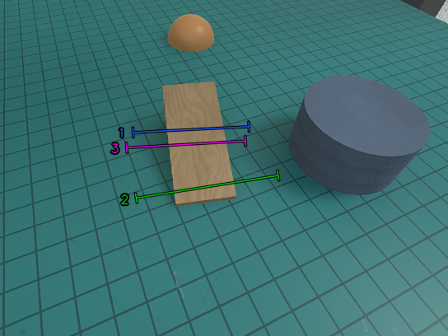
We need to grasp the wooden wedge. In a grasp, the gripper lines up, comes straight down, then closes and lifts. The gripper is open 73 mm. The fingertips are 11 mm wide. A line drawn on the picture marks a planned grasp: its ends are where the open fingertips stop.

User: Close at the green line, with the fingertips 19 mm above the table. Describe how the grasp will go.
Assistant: The fingers miss it, and close on air.
